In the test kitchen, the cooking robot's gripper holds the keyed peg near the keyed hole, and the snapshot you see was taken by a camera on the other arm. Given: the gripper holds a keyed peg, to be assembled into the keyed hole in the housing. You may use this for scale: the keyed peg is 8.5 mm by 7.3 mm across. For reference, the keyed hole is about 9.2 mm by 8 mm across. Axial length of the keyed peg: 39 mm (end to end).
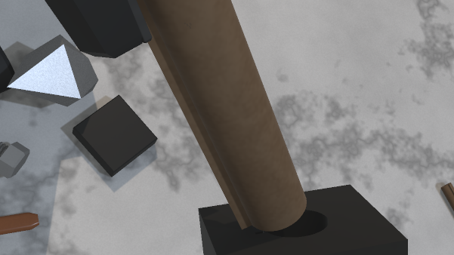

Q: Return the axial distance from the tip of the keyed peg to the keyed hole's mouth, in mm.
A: 2
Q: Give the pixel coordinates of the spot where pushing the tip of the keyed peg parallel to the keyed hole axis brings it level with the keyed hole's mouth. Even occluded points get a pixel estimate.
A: [278, 225]
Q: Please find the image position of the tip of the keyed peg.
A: [277, 208]
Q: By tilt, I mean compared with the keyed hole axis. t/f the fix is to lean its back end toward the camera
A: false
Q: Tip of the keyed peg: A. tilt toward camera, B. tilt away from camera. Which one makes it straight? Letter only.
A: A
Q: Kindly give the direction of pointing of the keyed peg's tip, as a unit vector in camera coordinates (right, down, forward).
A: [0.27, 0.67, 0.69]
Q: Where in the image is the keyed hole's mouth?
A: [295, 222]
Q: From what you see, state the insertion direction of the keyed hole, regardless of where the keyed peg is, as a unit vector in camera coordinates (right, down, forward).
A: [0.06, 0.93, 0.37]
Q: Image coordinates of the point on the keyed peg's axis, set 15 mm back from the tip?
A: [236, 113]
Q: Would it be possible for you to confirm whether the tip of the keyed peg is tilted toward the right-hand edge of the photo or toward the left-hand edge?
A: It is tilted toward the right-hand edge.
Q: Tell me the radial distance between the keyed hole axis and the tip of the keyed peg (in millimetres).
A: 2
